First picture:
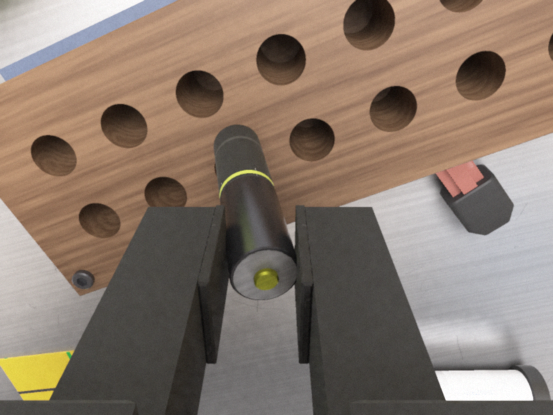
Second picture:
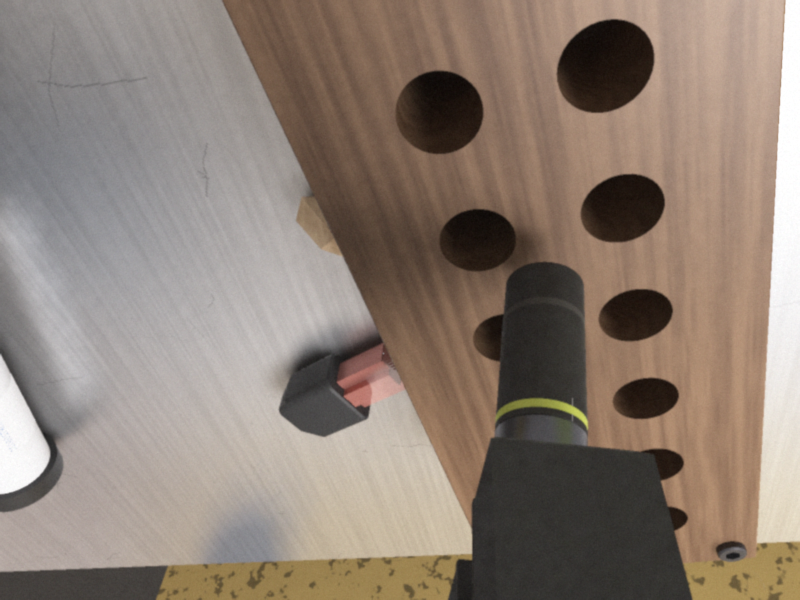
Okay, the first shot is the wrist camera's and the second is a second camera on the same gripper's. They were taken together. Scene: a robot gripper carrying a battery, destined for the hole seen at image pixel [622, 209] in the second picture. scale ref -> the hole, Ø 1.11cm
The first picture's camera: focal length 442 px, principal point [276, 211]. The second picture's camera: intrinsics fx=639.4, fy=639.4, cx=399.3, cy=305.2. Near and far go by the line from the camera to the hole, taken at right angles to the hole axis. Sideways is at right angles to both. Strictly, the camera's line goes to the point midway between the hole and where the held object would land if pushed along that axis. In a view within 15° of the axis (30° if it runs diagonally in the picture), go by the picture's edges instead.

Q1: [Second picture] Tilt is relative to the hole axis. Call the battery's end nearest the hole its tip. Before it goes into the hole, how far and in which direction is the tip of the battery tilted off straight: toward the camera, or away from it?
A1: 7° toward the camera
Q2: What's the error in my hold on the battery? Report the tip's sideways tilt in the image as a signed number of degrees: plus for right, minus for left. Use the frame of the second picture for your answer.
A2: 8°
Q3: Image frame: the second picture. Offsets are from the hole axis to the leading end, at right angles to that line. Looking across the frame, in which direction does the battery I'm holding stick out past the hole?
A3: To the left.
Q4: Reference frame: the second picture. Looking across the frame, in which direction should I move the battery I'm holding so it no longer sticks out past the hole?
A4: To the right.
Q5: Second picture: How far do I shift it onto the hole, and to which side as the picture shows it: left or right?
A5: 12.3 mm to the right
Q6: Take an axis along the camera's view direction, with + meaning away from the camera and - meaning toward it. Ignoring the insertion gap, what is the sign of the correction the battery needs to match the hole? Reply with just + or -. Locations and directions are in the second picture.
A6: -
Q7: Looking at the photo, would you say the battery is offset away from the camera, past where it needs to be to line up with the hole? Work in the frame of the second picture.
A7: Yes
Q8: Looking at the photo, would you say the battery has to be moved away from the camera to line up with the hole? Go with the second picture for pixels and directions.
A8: No
